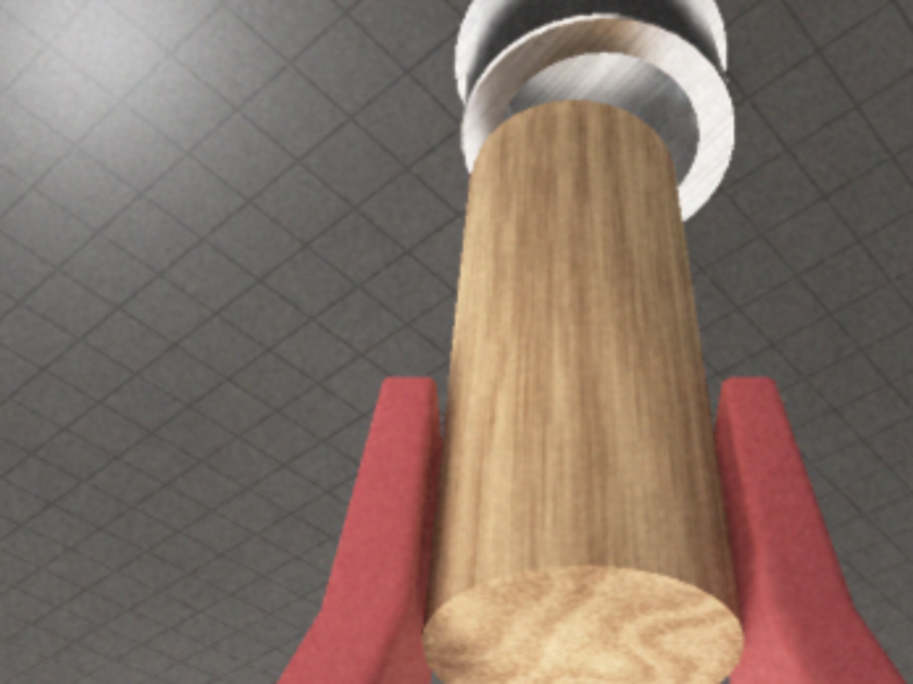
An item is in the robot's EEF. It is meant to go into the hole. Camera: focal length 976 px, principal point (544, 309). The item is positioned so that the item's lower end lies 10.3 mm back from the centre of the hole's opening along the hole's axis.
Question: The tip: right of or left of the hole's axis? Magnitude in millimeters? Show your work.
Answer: Tip at (573, 188), hole at (598, 144)
Gap along the axis ≈ 10.3 mm
Pushed straight in, it lands at (570, 149)
Its miss has a component of 28.9 px left
Scale that way ≈ 6.58 px/mm
Offset = 28.9 / 6.58 = 4.4 mm
Answer: 4.4 mm left

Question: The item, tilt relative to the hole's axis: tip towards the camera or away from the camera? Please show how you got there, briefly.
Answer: If it were straight, the item would be seen about 35° from end-on
It's seen about 37° from end-on
Its tail end leans 37 - 35 = 2° away from the camera, so its tip points towards the camera
Answer: towards

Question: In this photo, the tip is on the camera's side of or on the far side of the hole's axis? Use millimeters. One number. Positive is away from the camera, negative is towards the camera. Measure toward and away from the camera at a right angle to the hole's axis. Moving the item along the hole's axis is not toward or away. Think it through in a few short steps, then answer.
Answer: Tip at (573, 188), hole at (598, 144)
Gap along the axis ≈ 10.3 mm
Pushed straight in, it lands at (570, 149)
Its miss has a component of 1.8 px away from the camera
Scale that way ≈ 5.57 px/mm
Offset = 1.8 / 5.57 = 0.3 mm
Answer: 0.3

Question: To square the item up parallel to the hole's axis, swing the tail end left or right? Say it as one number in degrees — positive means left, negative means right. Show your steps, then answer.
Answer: Tip at (573, 188)
50 mm back along its center line: (578, 470)
If it were straight, that would be at (591, 461)
The difference has a component of 13.8 px left
At about 9.31 px/mm, that's 13.8 / 9.31 = 1.5 mm
Its tail end leans asin(1.5 / 50) = 2° that way, so its tip points right
Answer: -2

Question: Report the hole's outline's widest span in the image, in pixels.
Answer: 201

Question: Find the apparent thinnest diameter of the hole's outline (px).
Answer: 170

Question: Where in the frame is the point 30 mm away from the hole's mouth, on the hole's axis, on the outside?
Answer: (612, 272)

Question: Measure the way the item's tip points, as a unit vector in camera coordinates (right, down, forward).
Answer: [0.01, -0.70, 0.72]

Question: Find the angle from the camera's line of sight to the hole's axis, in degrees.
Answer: 33
